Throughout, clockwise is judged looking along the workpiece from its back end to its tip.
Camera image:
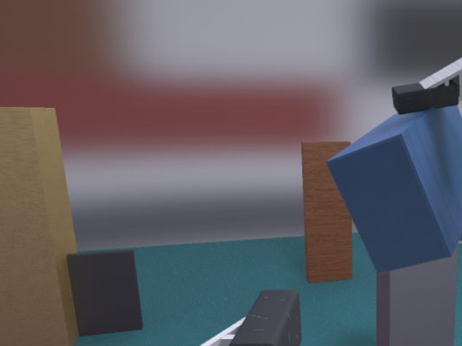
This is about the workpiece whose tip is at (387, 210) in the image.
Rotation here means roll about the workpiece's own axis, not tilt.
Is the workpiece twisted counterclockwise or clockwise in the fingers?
clockwise

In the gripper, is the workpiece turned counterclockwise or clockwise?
clockwise
